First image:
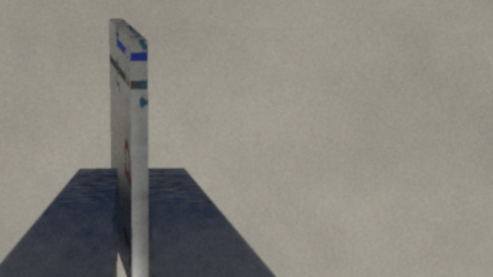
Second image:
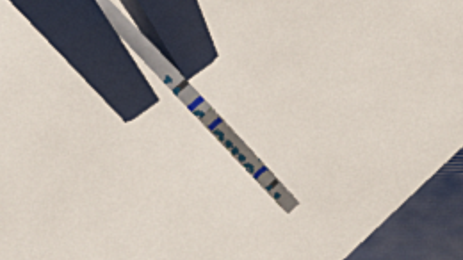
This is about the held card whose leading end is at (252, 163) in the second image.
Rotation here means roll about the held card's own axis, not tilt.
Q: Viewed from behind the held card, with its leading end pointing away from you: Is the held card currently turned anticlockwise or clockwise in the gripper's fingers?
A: Clockwise
